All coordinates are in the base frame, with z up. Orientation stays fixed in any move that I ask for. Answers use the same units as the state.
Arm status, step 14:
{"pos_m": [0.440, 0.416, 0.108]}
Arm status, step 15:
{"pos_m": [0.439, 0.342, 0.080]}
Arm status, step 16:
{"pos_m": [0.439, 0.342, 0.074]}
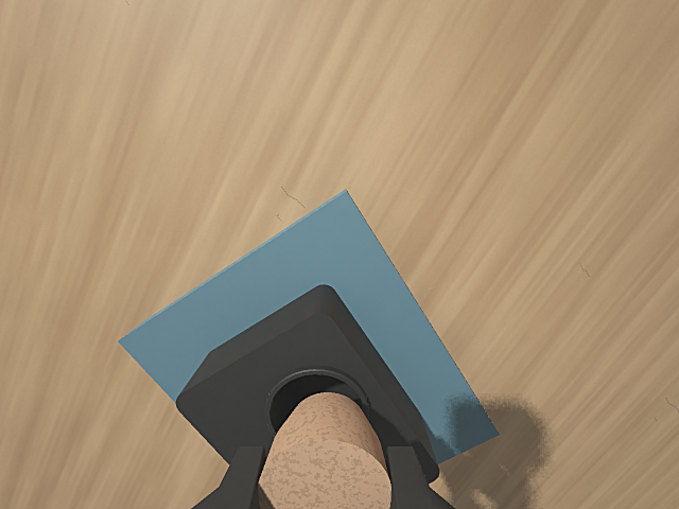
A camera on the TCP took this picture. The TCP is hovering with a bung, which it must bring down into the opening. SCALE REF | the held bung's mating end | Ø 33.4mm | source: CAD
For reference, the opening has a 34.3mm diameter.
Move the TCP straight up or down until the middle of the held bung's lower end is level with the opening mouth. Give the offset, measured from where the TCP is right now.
[0.000, 0.000, -0.007]
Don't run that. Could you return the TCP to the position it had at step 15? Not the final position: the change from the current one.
[0.000, 0.000, 0.006]
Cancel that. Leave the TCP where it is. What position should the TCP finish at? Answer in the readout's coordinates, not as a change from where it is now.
[0.439, 0.342, 0.074]
